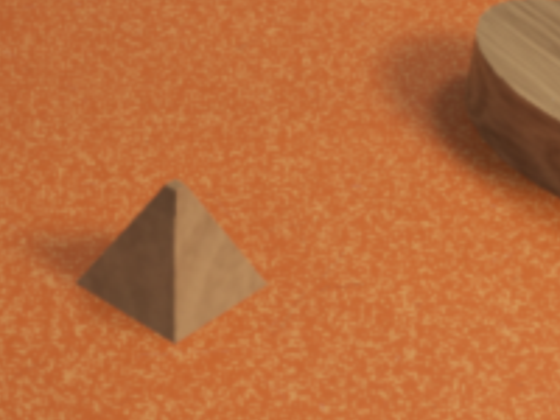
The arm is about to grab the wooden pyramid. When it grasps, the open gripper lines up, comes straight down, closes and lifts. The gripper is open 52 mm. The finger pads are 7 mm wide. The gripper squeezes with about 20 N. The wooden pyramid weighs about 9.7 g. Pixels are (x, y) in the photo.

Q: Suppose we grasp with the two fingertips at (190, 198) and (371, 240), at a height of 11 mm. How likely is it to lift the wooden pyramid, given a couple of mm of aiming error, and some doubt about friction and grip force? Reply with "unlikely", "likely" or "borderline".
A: unlikely
